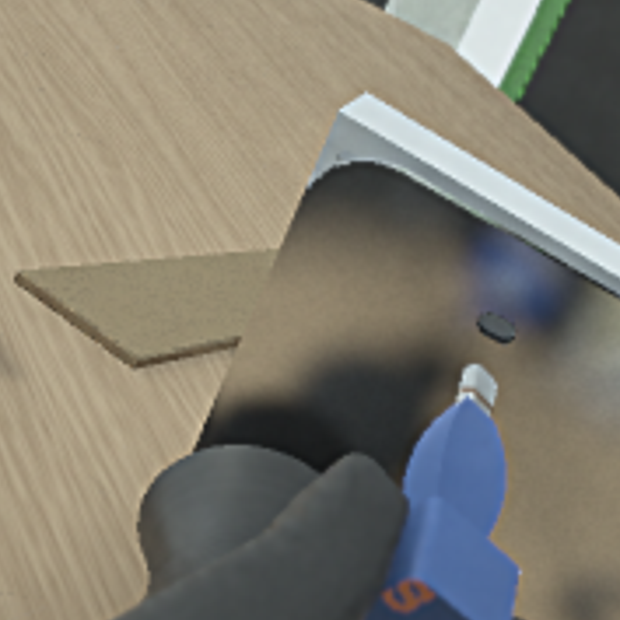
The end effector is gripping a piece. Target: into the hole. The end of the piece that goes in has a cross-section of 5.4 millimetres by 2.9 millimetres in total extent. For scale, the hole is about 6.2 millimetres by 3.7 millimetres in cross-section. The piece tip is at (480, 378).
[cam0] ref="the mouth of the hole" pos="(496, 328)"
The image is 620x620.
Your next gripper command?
Tilt the piece's back end 13.9° toward the viewer, pivoting on its tip. Turn it 21.4° anticlockwise, as seen from its back end. Then slide it straight in.
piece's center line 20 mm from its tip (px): (460, 466)
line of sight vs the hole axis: 17.9°
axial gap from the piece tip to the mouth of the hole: 24.1 mm
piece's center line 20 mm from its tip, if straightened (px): (465, 433)
